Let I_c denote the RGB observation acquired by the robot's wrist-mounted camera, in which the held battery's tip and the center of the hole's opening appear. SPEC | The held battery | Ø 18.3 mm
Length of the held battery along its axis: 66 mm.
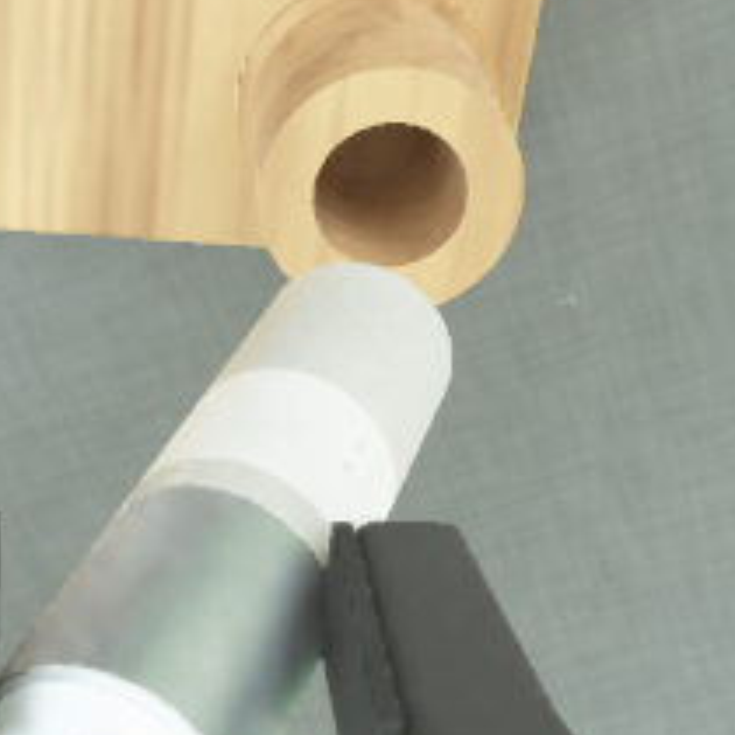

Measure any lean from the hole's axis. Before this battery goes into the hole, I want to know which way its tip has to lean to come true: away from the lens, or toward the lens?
Toward the lens
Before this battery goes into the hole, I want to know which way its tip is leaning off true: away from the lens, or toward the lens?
Away from the lens
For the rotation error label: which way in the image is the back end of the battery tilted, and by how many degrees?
Left, 18.5°
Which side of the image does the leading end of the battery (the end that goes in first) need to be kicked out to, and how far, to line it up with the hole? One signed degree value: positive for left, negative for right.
18.5°
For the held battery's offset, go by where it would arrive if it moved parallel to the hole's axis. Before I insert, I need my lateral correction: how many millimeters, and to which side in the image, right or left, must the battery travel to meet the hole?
7.0 mm, right
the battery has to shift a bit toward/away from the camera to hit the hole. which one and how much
away, 5.8 mm
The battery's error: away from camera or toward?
Toward the camera.
